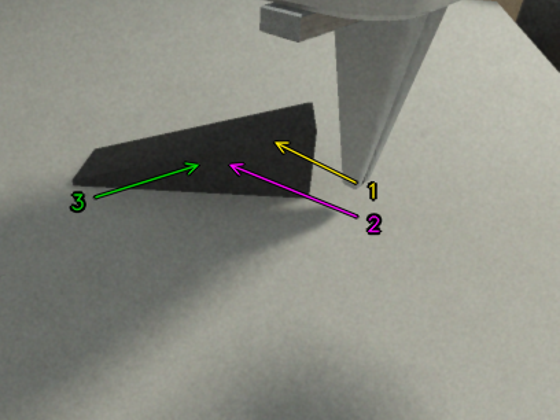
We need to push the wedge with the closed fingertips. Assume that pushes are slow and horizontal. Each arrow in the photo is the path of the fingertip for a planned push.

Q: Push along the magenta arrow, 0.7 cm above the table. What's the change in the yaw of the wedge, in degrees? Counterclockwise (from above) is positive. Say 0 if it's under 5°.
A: 12
